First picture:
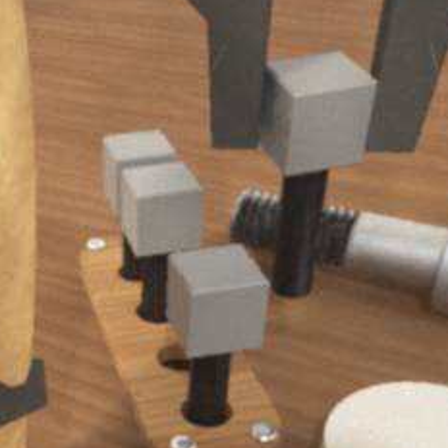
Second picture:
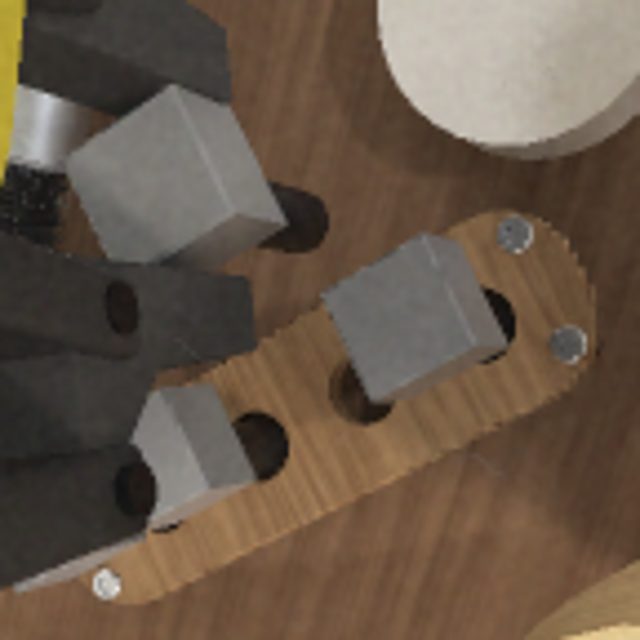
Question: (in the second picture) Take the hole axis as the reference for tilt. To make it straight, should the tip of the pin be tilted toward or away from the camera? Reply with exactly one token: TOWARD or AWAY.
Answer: TOWARD
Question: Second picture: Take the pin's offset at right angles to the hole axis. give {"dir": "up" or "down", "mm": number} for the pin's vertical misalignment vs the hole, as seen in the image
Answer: {"dir": "up", "mm": 21.7}
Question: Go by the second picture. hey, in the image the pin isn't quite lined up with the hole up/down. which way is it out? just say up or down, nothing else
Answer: up
